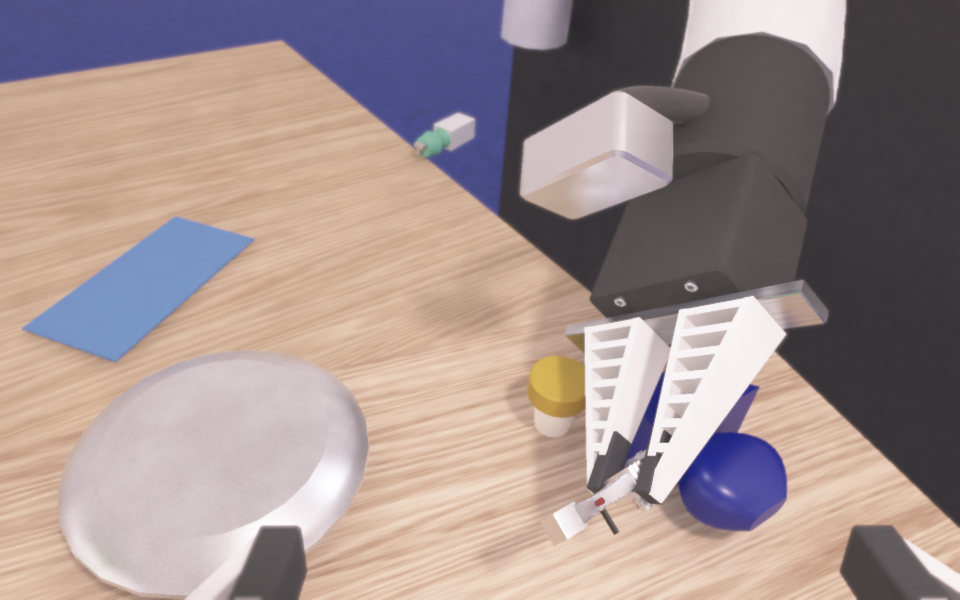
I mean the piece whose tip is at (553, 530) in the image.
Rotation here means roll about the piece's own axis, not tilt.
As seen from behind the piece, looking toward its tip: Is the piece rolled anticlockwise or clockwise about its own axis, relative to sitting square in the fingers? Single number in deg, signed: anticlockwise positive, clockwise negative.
-24
